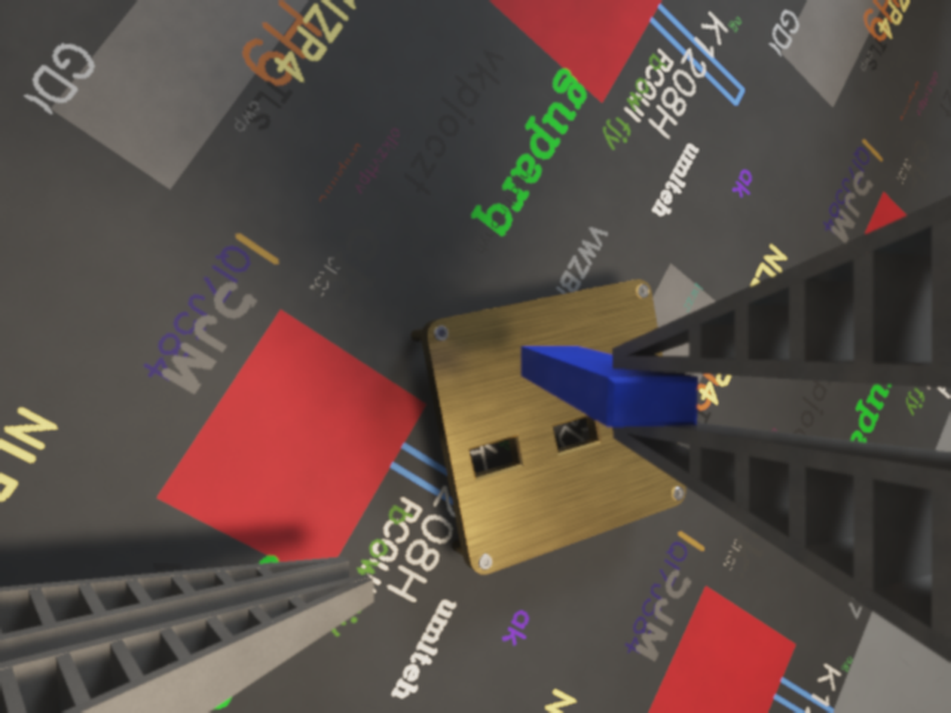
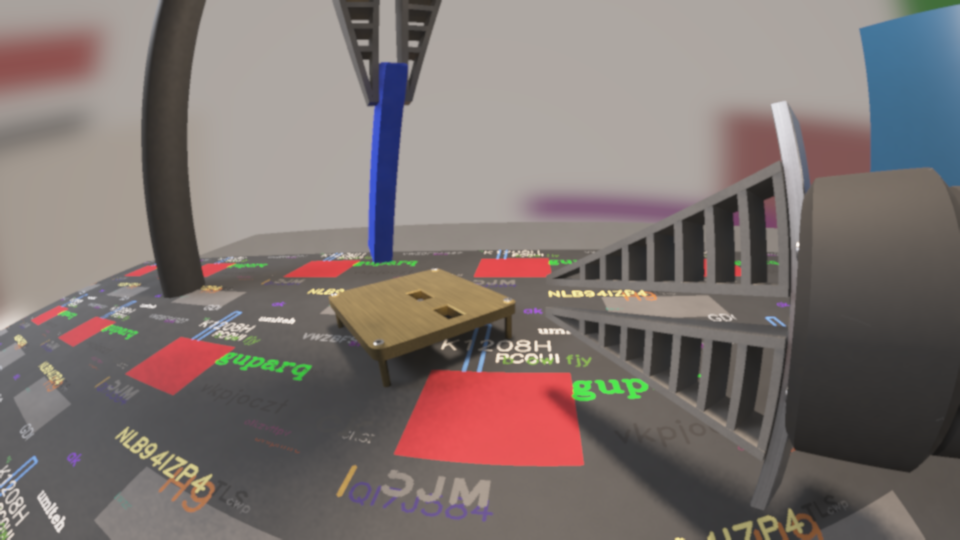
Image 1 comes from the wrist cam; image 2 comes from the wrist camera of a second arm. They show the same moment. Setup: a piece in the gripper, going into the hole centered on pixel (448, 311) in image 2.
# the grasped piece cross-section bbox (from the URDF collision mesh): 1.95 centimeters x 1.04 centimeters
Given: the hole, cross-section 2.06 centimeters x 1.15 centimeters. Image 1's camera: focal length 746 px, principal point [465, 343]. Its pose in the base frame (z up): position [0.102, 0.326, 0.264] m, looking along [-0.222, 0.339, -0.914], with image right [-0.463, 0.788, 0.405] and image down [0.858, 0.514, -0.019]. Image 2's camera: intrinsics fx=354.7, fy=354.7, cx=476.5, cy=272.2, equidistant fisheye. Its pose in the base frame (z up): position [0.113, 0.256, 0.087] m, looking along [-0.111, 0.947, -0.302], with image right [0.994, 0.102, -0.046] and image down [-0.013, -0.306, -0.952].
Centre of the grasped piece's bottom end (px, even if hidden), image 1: [548, 360]
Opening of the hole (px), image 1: [496, 457]
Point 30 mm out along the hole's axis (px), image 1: [533, 467]
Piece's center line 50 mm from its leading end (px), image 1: [585, 375]
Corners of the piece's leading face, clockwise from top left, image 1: [523, 348], [572, 348], [572, 372], [523, 372]
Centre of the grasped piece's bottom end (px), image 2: [379, 255]
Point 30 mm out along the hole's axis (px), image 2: [444, 266]
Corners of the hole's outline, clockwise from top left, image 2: [432, 308], [447, 304], [464, 313], [449, 318]
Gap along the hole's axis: 43.6 mm
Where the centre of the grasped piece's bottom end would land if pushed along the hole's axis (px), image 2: [389, 324]
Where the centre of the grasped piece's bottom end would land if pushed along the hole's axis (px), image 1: [492, 360]
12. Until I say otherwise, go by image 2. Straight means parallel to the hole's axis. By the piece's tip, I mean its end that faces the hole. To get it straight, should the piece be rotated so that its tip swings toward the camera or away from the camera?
Toward the camera
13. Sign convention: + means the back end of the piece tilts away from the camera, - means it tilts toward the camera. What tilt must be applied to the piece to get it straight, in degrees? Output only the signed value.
+17
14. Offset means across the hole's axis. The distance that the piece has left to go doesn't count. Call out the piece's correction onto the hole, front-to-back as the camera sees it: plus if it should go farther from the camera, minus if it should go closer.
+10.4 mm
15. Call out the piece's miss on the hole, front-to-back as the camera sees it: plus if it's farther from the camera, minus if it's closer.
-10.4 mm
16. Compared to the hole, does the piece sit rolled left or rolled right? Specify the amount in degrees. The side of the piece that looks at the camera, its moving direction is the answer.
Left, 11°
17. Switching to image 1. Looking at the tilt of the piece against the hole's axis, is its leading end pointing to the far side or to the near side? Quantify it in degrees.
Far side, 17°
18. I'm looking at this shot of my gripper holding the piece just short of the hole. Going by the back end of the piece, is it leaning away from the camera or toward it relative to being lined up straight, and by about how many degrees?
Toward the camera, 17°
